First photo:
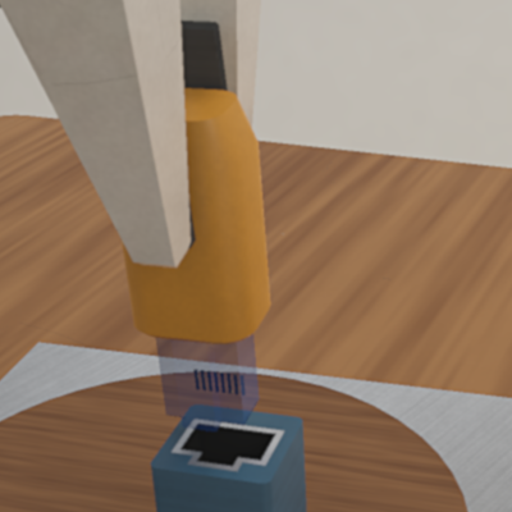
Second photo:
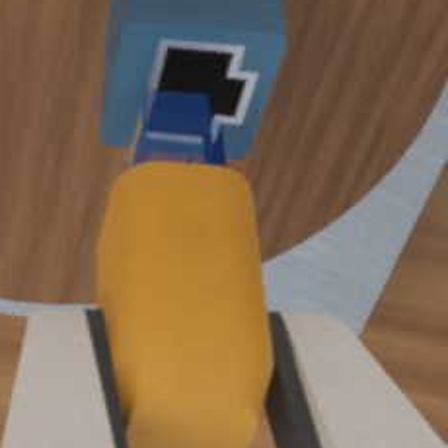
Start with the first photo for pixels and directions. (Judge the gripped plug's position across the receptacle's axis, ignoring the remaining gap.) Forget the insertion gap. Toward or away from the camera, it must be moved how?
Toward the camera
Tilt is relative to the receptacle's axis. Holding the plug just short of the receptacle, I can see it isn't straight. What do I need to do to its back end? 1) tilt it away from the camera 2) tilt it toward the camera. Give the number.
1
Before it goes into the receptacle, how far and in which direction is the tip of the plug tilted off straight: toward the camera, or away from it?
3° away from the camera
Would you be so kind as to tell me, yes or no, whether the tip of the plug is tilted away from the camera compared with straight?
Yes
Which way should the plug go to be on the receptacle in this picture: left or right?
right
